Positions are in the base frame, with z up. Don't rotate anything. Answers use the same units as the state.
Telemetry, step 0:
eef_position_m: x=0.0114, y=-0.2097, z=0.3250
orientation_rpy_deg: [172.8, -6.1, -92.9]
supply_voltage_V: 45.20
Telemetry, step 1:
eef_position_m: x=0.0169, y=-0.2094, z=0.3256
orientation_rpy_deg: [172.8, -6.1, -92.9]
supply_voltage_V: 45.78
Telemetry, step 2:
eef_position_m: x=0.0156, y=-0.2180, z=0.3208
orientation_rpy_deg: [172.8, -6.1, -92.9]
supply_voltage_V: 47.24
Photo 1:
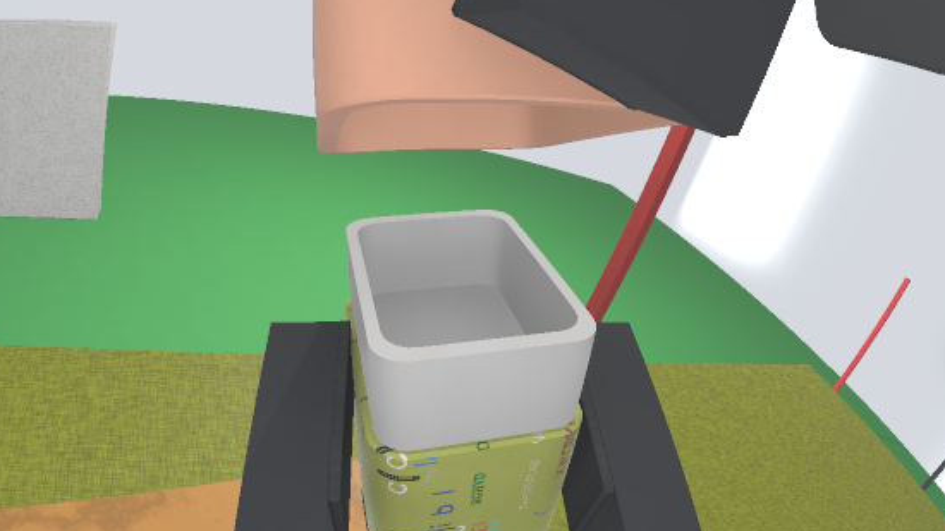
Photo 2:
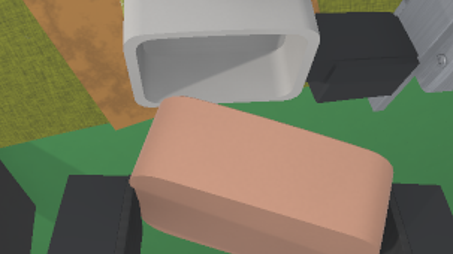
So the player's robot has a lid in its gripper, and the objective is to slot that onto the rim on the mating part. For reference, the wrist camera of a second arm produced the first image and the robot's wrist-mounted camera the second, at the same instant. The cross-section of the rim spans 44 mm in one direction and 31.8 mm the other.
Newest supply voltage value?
47.24 V

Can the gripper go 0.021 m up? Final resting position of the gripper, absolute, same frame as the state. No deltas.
x=0.0156, y=-0.2180, z=0.3418
